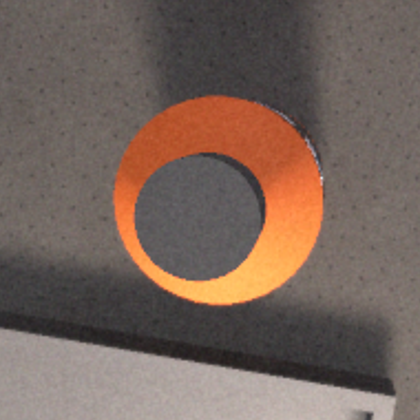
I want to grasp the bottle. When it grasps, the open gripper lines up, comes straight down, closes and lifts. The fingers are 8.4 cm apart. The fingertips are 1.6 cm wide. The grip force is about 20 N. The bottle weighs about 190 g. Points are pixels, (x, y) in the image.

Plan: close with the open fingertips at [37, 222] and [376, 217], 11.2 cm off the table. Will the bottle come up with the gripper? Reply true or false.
true
